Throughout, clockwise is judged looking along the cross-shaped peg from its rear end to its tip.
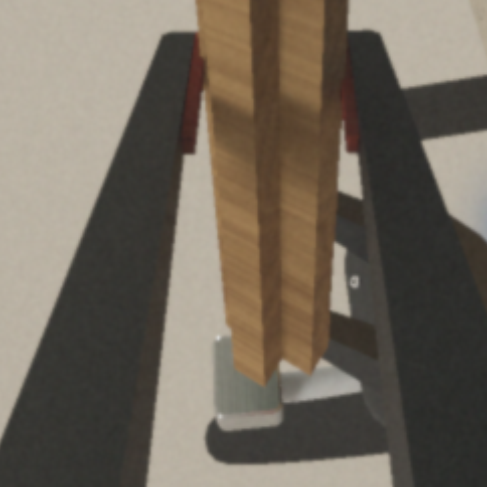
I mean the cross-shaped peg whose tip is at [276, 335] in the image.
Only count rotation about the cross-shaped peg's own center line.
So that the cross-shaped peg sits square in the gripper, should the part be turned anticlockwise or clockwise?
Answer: Anticlockwise

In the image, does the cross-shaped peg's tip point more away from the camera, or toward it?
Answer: Away

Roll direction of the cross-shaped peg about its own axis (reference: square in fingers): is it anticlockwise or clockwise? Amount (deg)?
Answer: 32° clockwise
